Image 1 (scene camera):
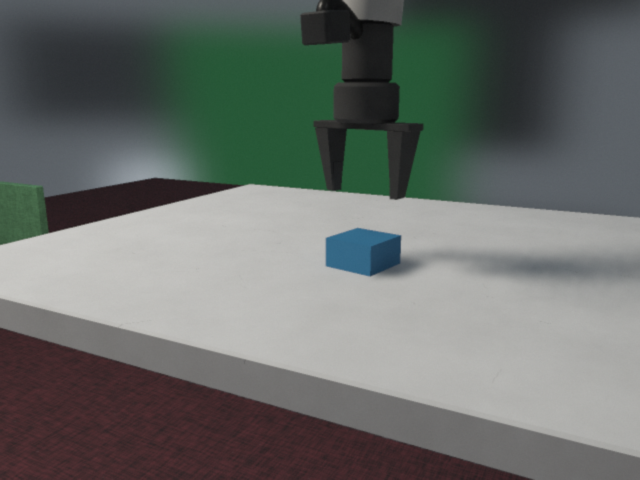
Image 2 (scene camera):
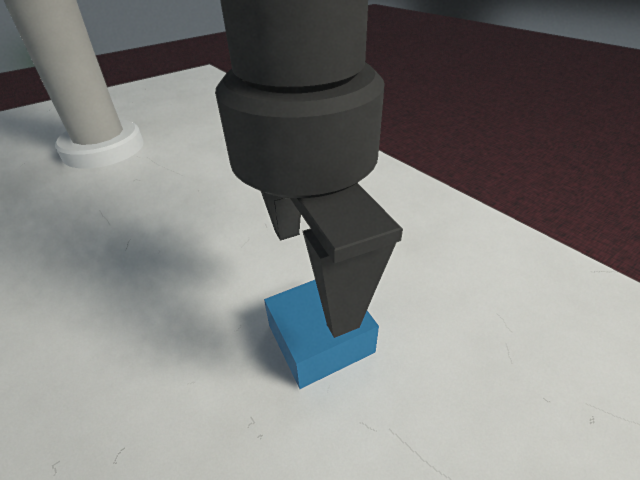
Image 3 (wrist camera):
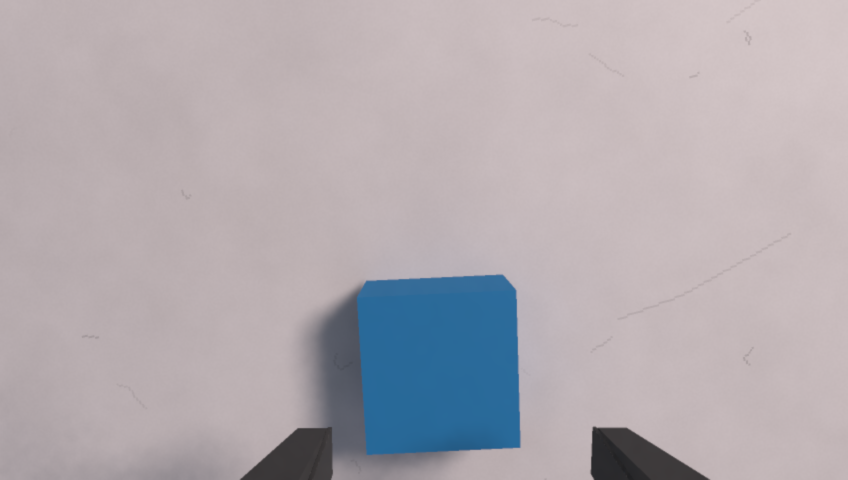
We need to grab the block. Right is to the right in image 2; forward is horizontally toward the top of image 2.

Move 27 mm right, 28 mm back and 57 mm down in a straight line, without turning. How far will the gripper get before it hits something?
About 47 mm
